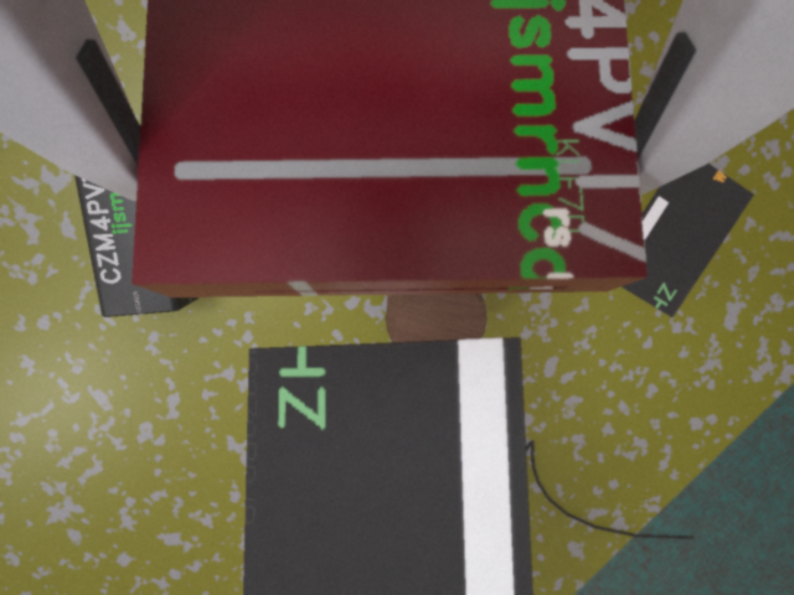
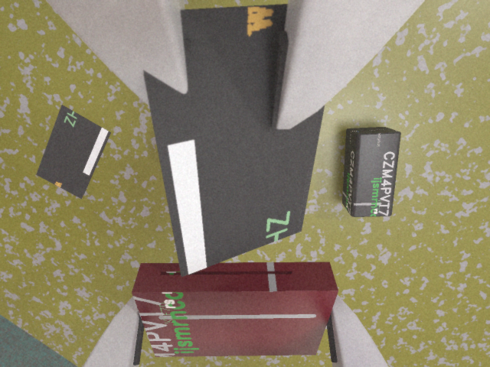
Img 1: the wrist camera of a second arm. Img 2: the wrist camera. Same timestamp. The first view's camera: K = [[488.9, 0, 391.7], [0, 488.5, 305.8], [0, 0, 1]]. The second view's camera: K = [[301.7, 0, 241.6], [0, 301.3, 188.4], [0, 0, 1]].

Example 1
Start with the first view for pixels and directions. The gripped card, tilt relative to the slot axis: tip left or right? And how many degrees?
0°
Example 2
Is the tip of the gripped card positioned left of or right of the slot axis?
Left
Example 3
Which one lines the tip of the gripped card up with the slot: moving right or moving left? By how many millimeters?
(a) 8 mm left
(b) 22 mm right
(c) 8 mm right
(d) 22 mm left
c
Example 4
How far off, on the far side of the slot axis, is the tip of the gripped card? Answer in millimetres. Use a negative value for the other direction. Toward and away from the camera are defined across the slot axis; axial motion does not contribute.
3
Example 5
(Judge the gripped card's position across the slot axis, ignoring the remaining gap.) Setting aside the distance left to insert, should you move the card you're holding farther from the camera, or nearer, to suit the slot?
Nearer
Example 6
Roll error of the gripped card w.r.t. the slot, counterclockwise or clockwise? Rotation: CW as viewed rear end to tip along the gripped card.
Counterclockwise
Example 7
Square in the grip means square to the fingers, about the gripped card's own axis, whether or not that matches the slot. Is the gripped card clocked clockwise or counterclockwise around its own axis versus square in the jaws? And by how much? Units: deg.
Counterclockwise, 25°
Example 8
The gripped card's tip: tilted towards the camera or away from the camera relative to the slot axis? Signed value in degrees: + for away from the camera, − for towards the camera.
0
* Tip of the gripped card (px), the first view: [367, 343]
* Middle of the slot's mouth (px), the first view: [412, 289]
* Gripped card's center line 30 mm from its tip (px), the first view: [369, 518]
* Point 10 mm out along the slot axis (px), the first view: [413, 346]
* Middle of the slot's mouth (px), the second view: [226, 272]
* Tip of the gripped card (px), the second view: [245, 251]
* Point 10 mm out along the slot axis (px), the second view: [225, 257]
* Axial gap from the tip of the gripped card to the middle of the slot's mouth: 9 mm
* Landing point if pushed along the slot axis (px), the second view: [245, 266]
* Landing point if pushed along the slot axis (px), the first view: [367, 293]
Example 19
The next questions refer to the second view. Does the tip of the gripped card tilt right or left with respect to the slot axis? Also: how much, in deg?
0°
